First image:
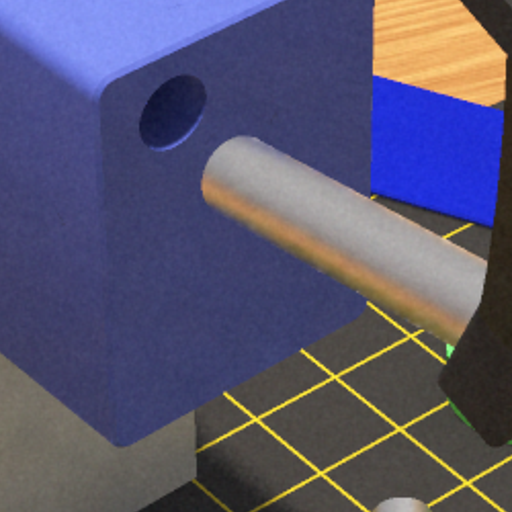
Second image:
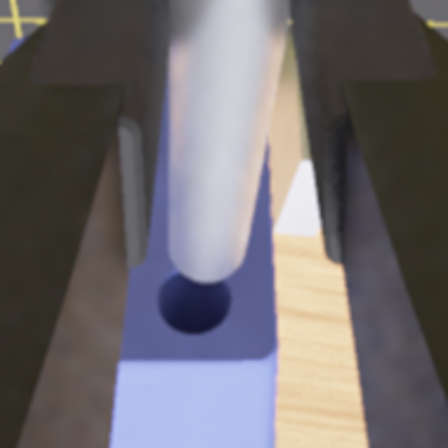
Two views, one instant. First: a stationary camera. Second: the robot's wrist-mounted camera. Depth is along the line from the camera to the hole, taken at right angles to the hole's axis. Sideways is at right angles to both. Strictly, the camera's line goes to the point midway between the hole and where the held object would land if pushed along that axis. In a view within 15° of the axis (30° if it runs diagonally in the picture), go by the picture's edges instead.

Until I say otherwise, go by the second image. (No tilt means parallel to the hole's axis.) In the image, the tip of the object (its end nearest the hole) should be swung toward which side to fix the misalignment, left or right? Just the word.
right

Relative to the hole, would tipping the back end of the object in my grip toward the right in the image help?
No

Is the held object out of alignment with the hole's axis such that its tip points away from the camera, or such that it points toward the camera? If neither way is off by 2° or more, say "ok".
Away

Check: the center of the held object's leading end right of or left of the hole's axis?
Right

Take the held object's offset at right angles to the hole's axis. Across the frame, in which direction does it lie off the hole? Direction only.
right
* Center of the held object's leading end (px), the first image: (236, 175)
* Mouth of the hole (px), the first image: (173, 112)
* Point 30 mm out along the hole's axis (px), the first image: (312, 212)
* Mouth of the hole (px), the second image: (194, 299)
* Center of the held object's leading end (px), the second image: (207, 243)
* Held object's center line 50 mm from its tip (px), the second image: (222, 89)
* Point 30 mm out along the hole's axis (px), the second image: (187, 195)
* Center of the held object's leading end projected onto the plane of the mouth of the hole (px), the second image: (209, 298)
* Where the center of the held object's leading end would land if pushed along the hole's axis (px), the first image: (159, 119)
